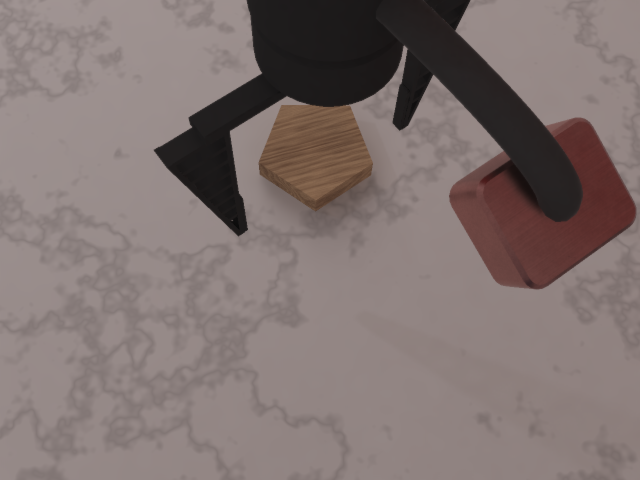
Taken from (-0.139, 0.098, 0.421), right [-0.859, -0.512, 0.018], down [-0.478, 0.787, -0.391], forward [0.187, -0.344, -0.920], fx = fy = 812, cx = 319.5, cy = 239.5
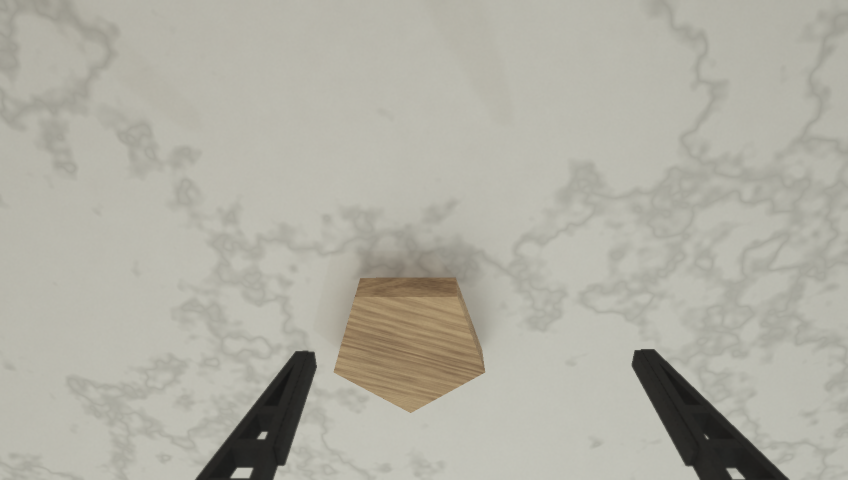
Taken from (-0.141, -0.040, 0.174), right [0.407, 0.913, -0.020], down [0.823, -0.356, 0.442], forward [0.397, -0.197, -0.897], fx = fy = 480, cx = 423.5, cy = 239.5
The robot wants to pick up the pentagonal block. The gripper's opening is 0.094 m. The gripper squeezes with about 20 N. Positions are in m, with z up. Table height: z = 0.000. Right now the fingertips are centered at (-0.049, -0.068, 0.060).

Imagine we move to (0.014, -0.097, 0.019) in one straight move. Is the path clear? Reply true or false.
true

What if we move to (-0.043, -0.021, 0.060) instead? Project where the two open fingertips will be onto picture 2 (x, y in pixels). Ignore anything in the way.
(466, 323) and (801, 321)

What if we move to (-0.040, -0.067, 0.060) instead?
(332, 378) and (641, 377)

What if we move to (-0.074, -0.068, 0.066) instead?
(266, 306) and (618, 303)

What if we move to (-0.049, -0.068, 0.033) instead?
(333, 306) and (602, 304)

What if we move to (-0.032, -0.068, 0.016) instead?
(362, 316) and (601, 314)

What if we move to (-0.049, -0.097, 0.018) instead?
(276, 309) and (516, 307)

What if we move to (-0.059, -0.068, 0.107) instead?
(241, 472) and (705, 472)
